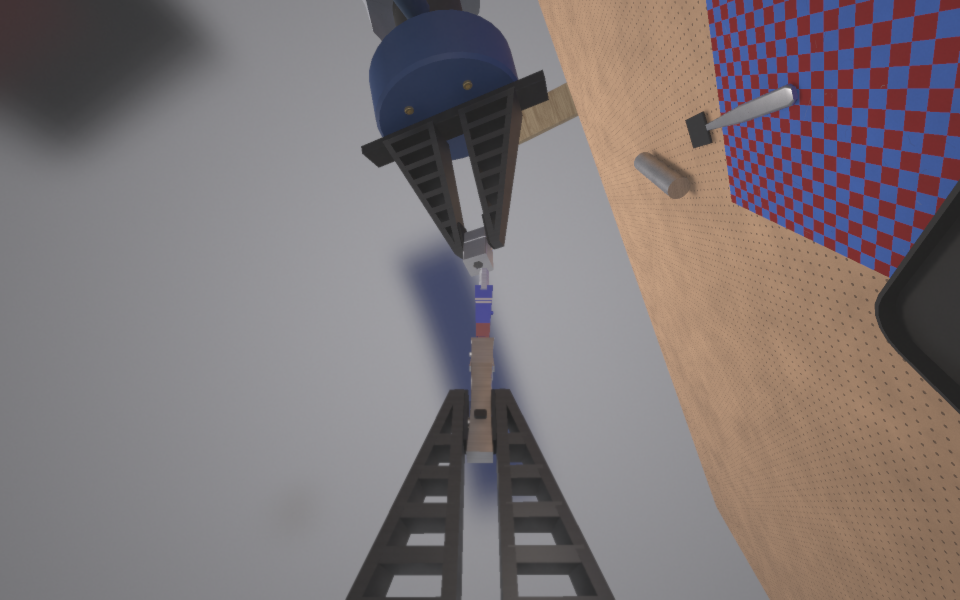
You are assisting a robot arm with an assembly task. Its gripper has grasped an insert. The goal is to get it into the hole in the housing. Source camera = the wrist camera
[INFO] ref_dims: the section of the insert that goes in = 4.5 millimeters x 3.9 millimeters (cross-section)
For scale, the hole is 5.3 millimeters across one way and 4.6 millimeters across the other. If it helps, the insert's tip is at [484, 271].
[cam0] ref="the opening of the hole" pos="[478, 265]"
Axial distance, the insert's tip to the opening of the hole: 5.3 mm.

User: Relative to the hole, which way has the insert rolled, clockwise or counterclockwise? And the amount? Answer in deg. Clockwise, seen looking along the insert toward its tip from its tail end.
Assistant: Unclear from this view: probably between 24° clockwise and 10° counterclockwise. I'd look again from closer, or from another side.

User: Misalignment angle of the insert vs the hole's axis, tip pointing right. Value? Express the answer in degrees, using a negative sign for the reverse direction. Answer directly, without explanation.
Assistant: +1

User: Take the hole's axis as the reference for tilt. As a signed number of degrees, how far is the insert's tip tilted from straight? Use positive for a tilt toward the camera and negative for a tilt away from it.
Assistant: -4°

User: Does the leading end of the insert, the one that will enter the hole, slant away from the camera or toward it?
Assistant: away

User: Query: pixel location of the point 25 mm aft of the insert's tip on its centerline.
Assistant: [483, 305]

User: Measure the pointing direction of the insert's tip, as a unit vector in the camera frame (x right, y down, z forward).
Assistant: [0.02, -0.66, 0.75]

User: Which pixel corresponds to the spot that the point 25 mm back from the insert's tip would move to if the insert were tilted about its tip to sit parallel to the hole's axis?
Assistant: [484, 308]
